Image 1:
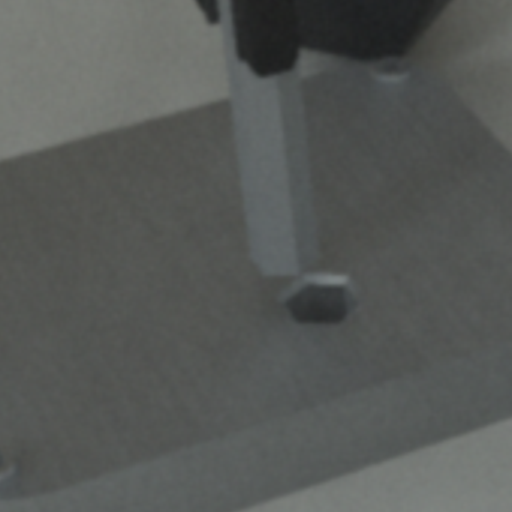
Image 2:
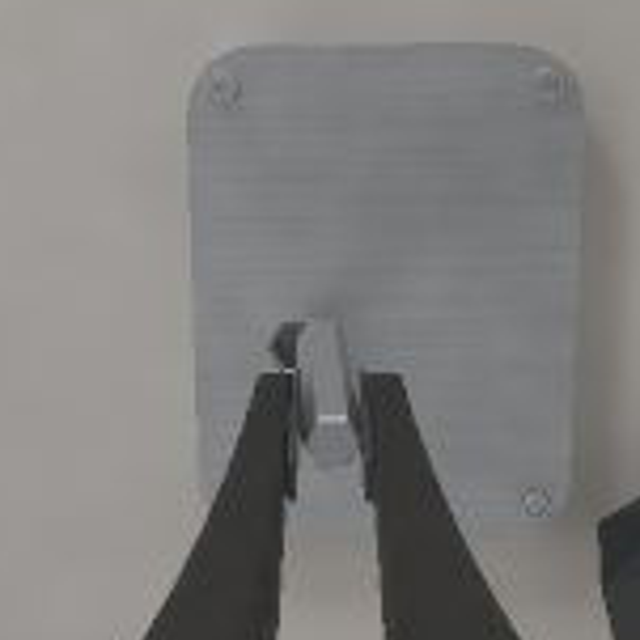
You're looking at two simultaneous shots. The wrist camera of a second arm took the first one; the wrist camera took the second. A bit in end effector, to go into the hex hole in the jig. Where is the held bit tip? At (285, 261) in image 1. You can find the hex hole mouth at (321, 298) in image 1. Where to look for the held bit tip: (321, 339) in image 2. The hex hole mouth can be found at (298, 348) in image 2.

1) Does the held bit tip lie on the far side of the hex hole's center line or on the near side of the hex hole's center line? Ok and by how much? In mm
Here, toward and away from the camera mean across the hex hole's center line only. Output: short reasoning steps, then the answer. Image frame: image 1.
Image 1: tip at (285, 261), hex hole at (321, 298)
Image 2: tip at (321, 339), hex hole at (298, 348)
Let g be the gap along the axis, d the offset away from image 1's camera, and s the offset to the right in image 1
s ≈ -3.5 mm
In image 1 it looks 4.4 mm out along the axis: 0.79 g + 0.61 d + 0.01 s = 4.4
In image 2 it looks 3.2 mm across the axis (right is positive): 0.99 d - 0.17 s = 3.2
Solving: g = 3.6 mm, d = 2.6 mm
Answer: 2.6 mm to the far side
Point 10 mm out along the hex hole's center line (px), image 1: (314, 225)
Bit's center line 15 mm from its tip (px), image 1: (271, 143)
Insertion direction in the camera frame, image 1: [0.01, 0.73, 0.68]
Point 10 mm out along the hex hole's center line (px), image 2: (295, 366)
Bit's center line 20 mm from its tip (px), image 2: (325, 379)
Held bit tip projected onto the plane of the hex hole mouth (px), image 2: (321, 333)
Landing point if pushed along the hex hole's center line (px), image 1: (288, 287)
